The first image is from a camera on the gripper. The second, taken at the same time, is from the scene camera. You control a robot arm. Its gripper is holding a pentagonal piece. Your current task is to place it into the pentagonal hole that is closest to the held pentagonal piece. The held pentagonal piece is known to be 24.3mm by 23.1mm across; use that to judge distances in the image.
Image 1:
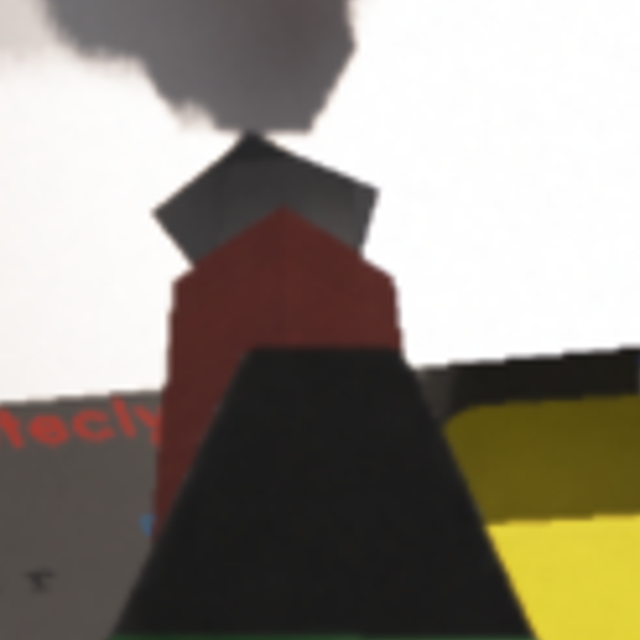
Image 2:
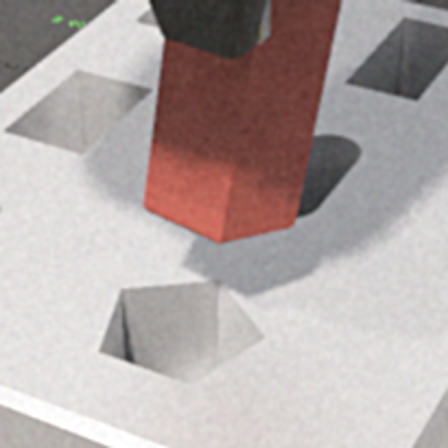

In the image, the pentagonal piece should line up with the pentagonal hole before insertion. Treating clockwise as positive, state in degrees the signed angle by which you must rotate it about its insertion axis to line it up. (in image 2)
-8°
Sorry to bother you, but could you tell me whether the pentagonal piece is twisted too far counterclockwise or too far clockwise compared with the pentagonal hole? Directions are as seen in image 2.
Clockwise
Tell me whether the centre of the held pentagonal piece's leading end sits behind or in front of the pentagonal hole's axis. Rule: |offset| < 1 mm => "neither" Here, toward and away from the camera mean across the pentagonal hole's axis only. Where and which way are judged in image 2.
Behind
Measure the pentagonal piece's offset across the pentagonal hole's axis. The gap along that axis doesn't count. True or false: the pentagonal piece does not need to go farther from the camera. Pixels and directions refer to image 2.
True
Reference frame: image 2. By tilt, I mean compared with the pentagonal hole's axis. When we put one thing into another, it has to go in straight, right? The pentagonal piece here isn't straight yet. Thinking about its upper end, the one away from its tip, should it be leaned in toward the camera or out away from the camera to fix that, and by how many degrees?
In toward the camera, 8 degrees.
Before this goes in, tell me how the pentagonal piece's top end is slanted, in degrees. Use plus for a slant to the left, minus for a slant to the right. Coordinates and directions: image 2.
-8°
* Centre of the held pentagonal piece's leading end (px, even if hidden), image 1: [284, 303]
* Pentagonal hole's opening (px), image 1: [270, 228]
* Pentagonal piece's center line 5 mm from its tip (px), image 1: [285, 331]
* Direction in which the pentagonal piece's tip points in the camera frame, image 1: [-0.04, -0.70, 0.71]
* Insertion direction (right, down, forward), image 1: [0.00, -0.83, 0.56]
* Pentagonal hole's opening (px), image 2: [178, 327]
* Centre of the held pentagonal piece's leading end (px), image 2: [217, 210]
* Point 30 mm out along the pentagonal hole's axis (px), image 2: [177, 172]
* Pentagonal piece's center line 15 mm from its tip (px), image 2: [232, 120]
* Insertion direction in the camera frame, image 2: [0.01, 0.67, 0.74]
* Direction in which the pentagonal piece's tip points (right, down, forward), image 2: [-0.13, 0.76, 0.64]
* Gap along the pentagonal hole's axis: 20 mm
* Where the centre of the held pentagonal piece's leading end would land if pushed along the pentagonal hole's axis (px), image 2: [215, 308]
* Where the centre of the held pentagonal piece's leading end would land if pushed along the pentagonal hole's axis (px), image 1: [287, 178]
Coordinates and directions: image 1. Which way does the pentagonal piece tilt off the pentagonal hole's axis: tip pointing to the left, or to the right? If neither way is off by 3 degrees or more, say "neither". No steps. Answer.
neither
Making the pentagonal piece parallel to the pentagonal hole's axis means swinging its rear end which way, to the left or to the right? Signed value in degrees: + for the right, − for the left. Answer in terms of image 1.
-1
